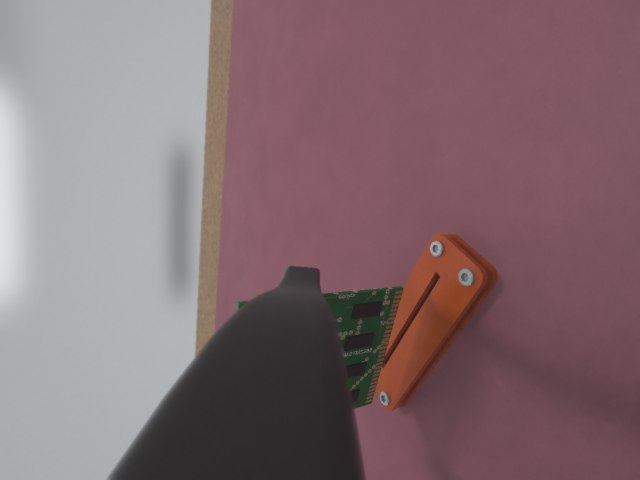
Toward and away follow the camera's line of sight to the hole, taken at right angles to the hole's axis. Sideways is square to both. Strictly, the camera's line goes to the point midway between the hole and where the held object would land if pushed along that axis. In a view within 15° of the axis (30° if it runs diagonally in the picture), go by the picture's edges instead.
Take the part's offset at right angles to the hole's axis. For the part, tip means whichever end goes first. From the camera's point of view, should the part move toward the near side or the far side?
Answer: Toward the near side.

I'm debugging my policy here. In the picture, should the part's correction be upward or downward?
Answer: Upward

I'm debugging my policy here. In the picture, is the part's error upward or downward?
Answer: Downward

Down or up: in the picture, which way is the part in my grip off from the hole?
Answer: down

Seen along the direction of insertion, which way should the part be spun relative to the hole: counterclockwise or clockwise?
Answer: It should be spun clockwise.

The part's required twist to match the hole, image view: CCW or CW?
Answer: CW

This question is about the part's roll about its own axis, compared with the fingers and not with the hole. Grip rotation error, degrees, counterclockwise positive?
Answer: -11°

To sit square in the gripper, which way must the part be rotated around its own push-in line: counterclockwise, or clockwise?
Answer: It must be rotated counterclockwise, by 11 degrees.

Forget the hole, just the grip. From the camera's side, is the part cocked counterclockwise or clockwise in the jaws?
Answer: clockwise
